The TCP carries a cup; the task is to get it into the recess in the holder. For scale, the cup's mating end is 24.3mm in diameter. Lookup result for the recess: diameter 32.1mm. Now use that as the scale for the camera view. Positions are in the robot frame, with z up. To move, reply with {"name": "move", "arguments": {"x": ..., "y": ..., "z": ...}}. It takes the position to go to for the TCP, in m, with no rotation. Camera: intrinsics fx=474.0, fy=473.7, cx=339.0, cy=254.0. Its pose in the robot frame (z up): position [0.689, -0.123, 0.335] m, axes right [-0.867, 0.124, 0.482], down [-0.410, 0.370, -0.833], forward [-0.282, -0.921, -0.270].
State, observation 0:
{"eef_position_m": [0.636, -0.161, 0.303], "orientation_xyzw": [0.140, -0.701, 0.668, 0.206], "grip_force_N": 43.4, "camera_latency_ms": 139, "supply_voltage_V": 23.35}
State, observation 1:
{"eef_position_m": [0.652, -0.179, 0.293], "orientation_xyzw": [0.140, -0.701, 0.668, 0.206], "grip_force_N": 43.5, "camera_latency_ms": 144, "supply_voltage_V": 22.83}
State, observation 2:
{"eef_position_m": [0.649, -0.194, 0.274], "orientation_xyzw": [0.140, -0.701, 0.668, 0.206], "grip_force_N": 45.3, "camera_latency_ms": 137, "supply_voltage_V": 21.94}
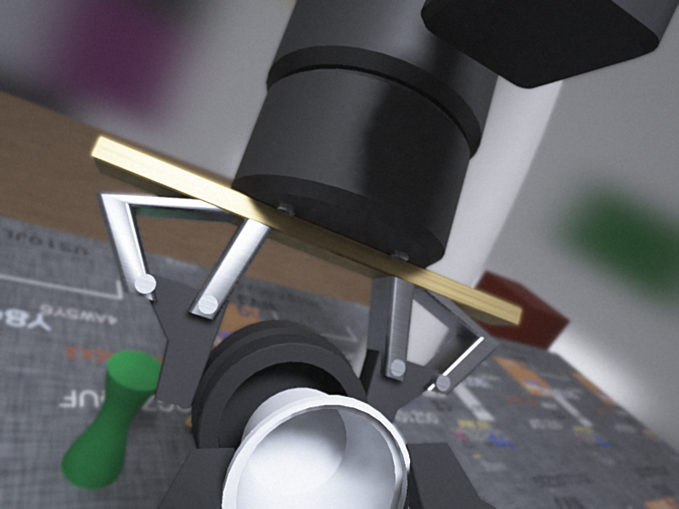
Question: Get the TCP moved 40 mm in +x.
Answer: {"name": "move", "arguments": {"x": 0.689, "y": -0.194, "z": 0.274}}
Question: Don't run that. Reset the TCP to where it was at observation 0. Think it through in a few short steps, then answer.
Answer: Now at [0.649, -0.194, 0.274]
Move by [-0.013, 0.033, 0.029]
x: 0.649 - 0.013 = 0.636
y: -0.194 + 0.033 = -0.161
z: 0.274 + 0.029 = 0.303
Answer: {"name": "move", "arguments": {"x": 0.636, "y": -0.161, "z": 0.303}}
